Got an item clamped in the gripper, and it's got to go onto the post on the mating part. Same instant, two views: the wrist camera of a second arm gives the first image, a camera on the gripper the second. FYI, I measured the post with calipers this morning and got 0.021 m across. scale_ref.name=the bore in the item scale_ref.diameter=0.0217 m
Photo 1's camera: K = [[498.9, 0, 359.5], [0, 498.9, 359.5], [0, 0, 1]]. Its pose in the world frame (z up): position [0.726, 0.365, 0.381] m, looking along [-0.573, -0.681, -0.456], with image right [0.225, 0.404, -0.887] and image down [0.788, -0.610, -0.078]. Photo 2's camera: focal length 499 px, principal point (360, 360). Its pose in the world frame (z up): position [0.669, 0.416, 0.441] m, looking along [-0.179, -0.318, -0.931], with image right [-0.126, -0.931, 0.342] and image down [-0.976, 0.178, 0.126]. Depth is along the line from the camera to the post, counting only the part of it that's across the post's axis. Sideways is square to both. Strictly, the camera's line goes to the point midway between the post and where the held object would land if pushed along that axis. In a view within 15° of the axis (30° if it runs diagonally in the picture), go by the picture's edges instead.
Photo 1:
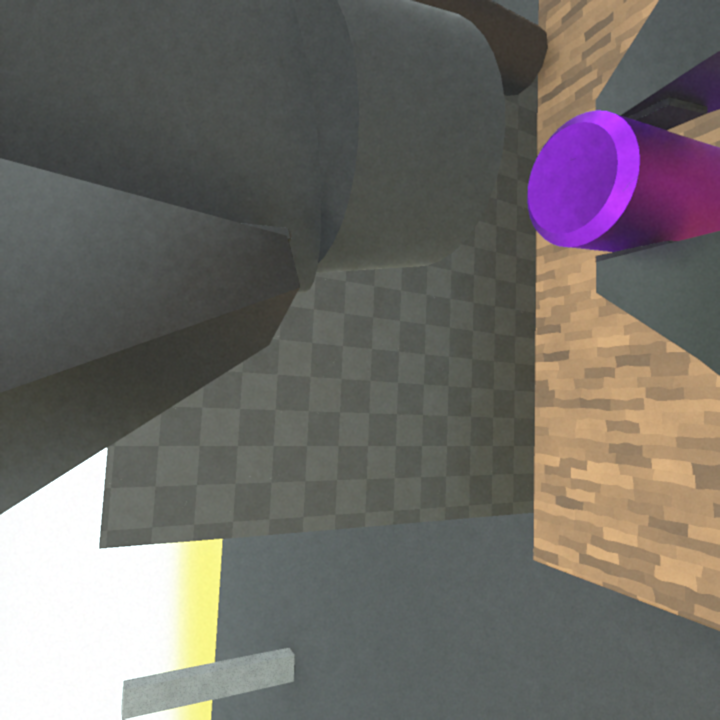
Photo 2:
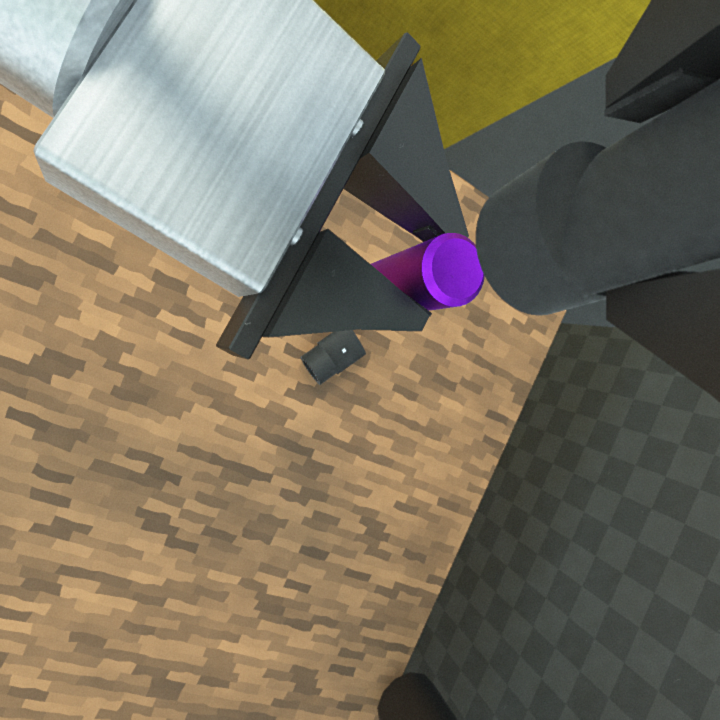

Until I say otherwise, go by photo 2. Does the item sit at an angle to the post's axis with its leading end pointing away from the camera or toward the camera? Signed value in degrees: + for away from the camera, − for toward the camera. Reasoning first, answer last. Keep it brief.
If it were straight, the item would be seen about 42° from end-on
It's seen about 45° from end-on
Its tail end leans 45 - 42 = 3° away from the camera, so its leading end points toward the camera
=> -3
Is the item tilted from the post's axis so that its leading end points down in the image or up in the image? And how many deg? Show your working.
Leading end at (531, 249)
30 mm back along its center line: (652, 194)
If it were straight, that would be at (652, 216)
The difference has a component of 22.0 px up in the image
At about 5.93 px/mm, that's 22.0 / 5.93 = 3.7 mm
Its tail end leans asin(3.7 / 30) = 7° that way, so its leading end points down in the image
=> down, 7°
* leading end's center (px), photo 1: (417, 149)
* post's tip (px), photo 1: (568, 179)
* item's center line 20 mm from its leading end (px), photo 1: (277, 136)
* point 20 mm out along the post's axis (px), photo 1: (472, 159)
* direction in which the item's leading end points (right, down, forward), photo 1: [0.84, -0.15, 0.52]
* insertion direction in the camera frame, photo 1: [0.88, -0.03, 0.48]
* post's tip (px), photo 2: (458, 268)
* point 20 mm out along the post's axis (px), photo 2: (503, 256)
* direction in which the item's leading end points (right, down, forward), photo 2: [-0.37, 0.11, 0.92]
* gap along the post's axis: 29.4 mm
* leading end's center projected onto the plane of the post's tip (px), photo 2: (459, 268)
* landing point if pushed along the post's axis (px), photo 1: (567, 180)
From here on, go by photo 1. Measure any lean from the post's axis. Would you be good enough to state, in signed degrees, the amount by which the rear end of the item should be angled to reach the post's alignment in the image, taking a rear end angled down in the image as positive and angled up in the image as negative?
-5°
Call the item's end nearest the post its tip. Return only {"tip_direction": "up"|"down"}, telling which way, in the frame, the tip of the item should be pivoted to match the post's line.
{"tip_direction": "down"}
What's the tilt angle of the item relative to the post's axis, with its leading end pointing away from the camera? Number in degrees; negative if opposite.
6
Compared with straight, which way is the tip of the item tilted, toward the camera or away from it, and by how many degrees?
Away from the camera, 6°
